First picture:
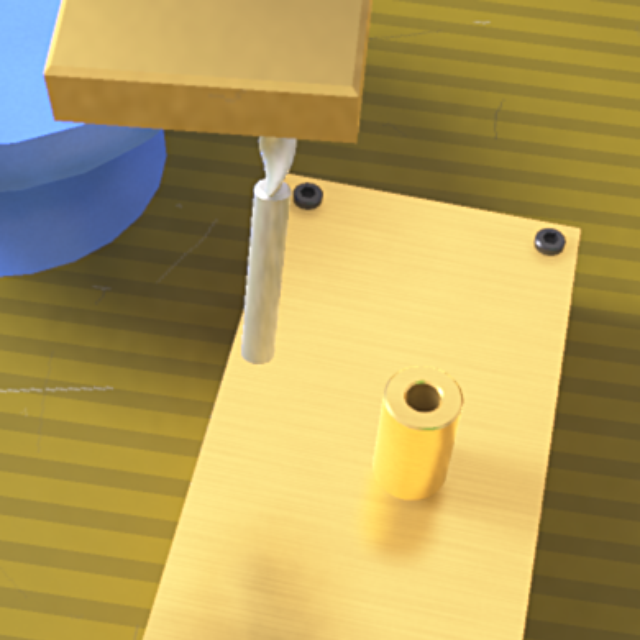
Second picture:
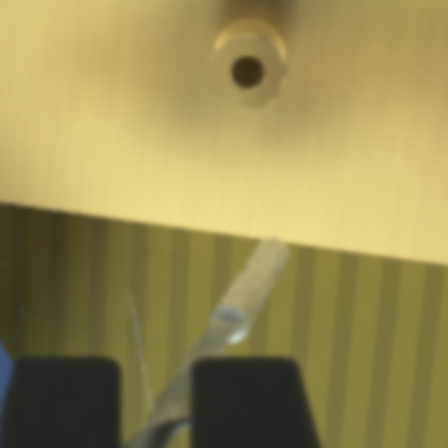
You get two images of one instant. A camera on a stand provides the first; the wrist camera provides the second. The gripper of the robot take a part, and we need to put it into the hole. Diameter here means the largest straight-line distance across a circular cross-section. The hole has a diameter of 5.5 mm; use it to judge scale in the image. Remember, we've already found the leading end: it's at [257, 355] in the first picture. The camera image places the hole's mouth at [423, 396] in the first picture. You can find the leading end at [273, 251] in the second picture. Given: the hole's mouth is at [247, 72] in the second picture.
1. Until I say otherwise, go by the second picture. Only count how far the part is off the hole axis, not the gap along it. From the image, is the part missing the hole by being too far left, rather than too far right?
No
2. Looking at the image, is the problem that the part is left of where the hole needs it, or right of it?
It's right of it.
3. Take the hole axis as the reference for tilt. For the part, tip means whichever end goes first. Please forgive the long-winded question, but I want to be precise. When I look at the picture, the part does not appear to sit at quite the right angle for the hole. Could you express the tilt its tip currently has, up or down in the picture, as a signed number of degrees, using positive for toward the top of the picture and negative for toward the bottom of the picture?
-2°
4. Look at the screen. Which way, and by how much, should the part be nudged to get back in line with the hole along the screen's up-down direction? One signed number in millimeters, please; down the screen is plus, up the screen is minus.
-25.5 mm
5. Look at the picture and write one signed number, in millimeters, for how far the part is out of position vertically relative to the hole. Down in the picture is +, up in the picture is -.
+25.5 mm
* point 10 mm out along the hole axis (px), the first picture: [431, 357]
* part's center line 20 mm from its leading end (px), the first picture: [267, 247]
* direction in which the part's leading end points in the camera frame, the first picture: [-0.08, 0.72, 0.69]
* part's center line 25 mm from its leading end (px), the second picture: [237, 310]
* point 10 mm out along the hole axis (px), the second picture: [246, 84]
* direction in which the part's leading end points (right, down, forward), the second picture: [0.31, -0.21, 0.93]
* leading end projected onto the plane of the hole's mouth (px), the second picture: [272, 226]
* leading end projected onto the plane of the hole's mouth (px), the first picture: [255, 403]
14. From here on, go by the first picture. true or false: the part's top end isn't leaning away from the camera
false
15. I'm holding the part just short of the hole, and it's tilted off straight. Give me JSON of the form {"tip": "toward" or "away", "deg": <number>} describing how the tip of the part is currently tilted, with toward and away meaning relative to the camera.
{"tip": "toward", "deg": 12}
